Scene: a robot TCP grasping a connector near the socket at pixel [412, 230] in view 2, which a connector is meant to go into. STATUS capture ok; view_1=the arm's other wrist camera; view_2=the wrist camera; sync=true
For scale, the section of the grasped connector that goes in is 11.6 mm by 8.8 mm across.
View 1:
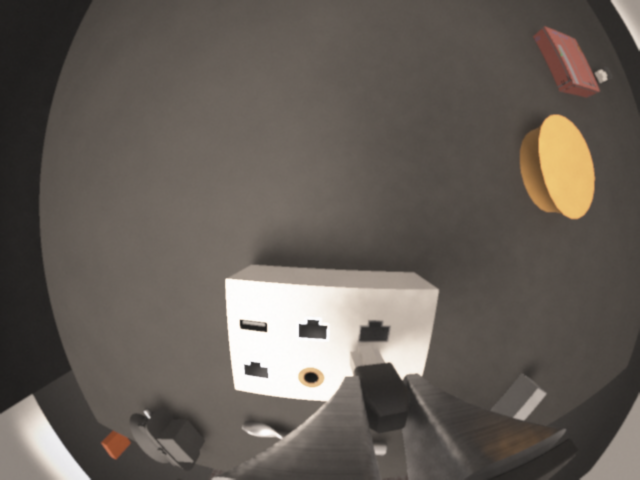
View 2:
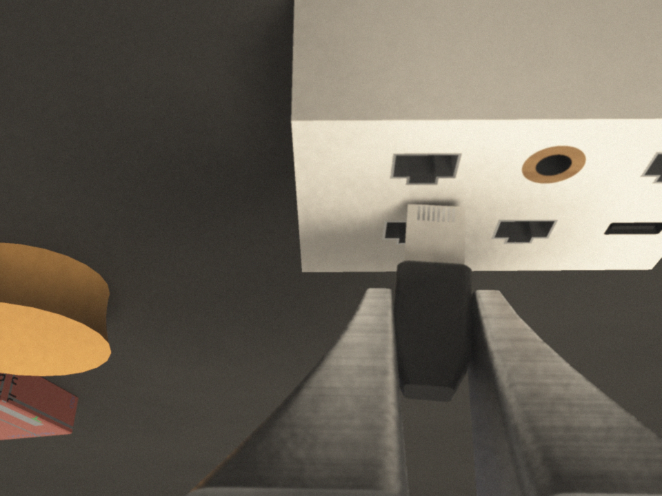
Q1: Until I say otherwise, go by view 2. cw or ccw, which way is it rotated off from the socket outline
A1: ccw

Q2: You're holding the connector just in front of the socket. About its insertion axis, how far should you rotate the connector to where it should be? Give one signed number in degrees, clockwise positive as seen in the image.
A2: +4°

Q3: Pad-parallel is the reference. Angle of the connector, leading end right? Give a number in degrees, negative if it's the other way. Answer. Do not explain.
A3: 5

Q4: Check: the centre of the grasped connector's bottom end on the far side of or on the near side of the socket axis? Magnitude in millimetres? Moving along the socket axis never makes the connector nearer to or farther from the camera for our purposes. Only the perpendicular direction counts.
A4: 8.9 mm to the near side

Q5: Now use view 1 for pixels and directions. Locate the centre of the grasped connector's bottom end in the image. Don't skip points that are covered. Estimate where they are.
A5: [363, 356]

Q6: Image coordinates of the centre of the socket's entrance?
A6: [374, 334]

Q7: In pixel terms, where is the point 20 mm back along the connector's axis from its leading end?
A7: [376, 385]

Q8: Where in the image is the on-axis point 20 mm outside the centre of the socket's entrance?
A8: [382, 359]

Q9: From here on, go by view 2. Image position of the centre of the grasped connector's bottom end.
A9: [435, 213]

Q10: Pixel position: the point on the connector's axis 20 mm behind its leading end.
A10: [432, 299]

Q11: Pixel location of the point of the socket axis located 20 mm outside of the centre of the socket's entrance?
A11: [419, 312]

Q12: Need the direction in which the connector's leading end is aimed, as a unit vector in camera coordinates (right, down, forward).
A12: [0.11, -0.85, 0.51]

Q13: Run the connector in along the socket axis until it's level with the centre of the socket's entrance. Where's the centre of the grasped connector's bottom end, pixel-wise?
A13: [434, 205]

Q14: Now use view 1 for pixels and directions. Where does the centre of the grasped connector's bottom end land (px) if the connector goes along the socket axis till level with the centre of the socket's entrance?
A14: [362, 354]

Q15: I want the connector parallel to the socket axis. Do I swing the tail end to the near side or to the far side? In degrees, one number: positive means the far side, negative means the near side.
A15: -2

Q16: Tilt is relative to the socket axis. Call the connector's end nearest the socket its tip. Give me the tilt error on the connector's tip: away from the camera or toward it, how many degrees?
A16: Toward the camera, 2°
